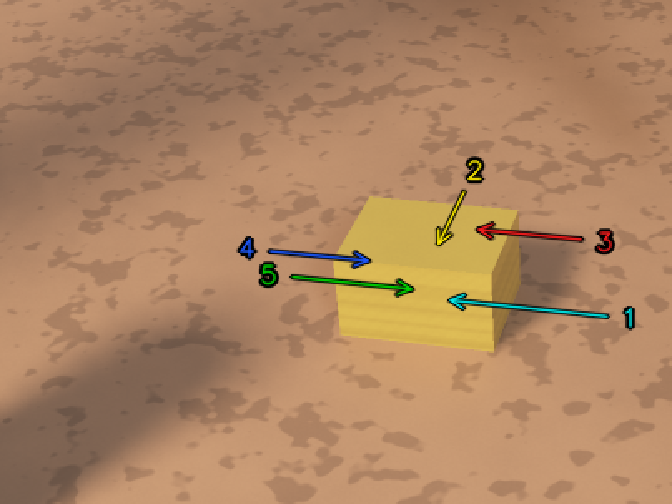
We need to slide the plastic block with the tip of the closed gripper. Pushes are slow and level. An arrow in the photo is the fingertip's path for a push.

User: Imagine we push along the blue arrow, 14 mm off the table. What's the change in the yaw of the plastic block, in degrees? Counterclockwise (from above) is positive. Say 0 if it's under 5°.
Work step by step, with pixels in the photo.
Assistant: The push goes from (270, 251) to (367, 260).
In the photo, it goes mostly right.
The center of mass is at (430, 272). Projected to the push's height, it's at (429, 266).
The push's line passes through the center of mass.
Pushing right, through the center of mass, slides it with almost no turn.
Answer: 0
